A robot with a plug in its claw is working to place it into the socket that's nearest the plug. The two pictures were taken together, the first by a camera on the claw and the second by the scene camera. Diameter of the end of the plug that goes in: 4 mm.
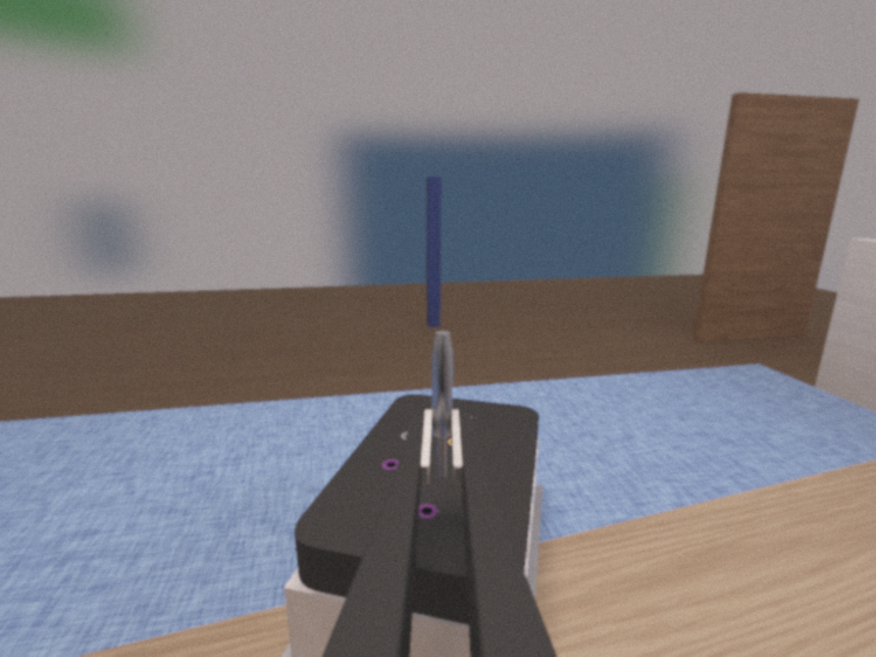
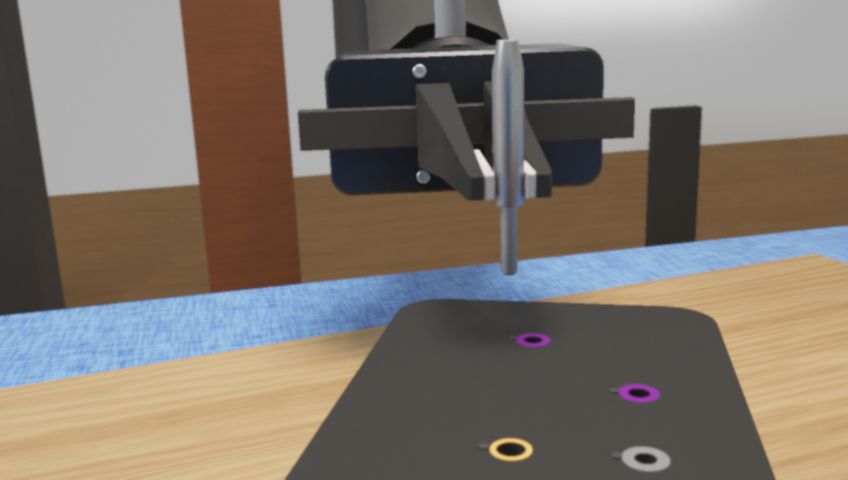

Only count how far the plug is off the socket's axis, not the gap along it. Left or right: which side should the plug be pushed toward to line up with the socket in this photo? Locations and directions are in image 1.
left
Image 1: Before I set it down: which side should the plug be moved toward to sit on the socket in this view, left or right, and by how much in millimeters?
Left, 5 millimeters
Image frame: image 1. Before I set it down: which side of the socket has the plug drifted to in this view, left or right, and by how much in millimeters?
Right, 5 millimeters
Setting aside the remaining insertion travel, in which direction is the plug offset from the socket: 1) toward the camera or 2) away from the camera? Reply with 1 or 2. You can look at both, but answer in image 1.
1
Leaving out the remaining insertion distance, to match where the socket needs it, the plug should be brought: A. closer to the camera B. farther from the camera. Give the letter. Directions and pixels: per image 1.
B
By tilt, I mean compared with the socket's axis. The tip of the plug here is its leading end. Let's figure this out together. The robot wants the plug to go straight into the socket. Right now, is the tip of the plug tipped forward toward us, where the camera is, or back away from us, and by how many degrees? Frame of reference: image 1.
Forward toward us, 2 degrees.
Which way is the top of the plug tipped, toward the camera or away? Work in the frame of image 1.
away
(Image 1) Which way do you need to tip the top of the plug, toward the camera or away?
toward
